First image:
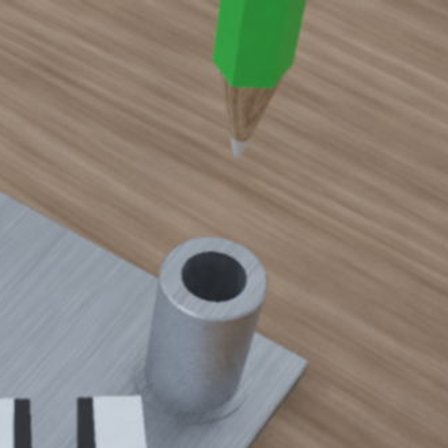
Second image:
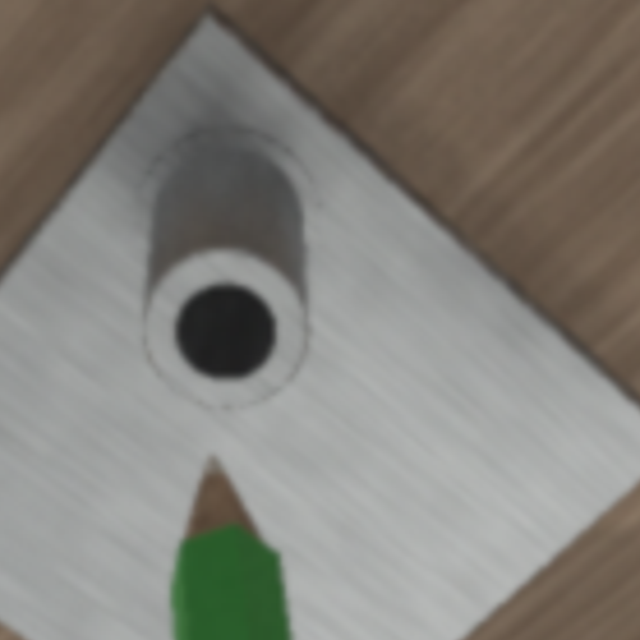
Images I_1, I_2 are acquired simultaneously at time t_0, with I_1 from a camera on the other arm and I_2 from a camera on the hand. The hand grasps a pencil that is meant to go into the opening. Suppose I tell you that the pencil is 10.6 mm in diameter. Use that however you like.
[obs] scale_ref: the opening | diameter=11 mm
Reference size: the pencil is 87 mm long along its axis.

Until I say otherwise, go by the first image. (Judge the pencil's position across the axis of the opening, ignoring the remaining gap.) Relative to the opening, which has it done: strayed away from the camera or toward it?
away
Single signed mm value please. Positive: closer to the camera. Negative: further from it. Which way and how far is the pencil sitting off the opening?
-0.9
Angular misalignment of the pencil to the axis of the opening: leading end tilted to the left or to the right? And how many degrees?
right, 2°
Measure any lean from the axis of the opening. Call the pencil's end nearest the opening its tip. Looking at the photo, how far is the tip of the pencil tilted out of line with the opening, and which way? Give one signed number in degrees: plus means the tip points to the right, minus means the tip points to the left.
2°
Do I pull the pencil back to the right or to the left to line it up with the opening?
right
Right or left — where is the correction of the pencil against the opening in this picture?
Right
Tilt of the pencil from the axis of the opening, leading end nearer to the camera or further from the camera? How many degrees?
further, 5°
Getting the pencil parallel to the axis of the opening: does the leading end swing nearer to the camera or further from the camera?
nearer
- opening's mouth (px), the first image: (213, 276)
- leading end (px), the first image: (237, 154)
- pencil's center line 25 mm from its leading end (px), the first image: (259, 21)
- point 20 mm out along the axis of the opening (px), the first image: (233, 191)
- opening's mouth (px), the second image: (225, 332)
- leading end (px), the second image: (212, 459)
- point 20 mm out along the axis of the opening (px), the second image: (224, 423)
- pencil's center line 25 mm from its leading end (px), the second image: (229, 618)
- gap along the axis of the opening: 26.5 mm
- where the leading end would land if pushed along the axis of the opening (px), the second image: (215, 335)
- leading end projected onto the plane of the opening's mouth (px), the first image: (211, 271)
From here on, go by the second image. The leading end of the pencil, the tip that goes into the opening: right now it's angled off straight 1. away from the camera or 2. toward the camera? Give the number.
2
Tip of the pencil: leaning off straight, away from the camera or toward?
Toward
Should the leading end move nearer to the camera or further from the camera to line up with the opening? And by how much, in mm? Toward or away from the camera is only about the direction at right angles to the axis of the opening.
nearer, 0.3 mm
